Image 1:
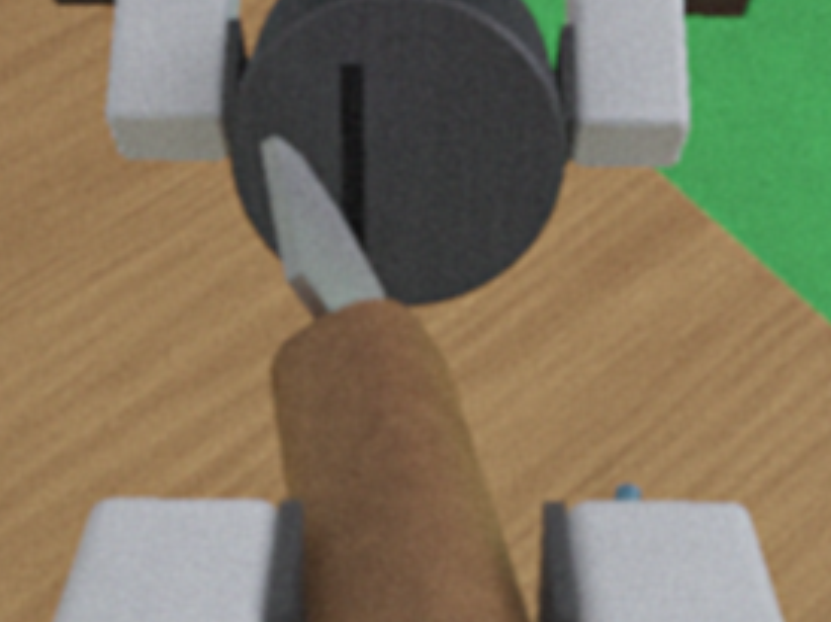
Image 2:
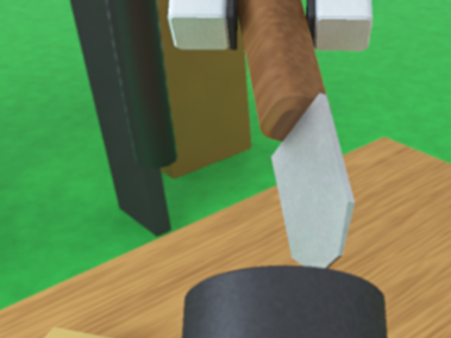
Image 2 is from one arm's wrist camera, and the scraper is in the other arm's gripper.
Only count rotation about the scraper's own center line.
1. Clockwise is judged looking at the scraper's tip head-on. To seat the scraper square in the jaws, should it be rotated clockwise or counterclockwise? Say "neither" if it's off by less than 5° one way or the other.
counterclockwise

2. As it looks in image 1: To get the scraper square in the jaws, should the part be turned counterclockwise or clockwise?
clockwise

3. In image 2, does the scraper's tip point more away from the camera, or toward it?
toward
